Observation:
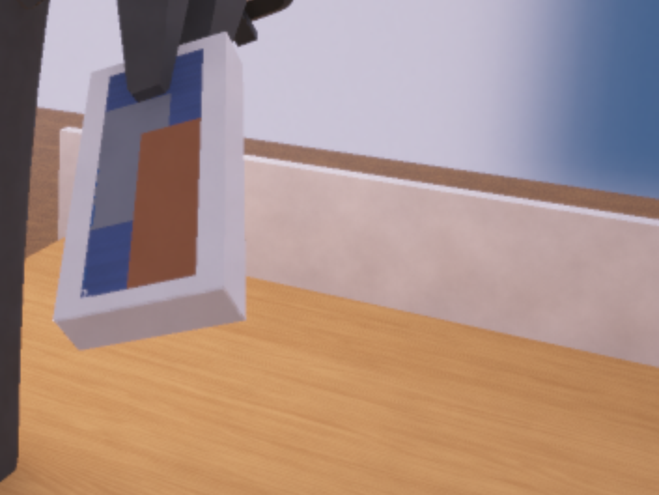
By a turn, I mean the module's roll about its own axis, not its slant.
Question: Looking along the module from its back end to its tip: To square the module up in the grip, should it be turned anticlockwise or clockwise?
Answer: Clockwise
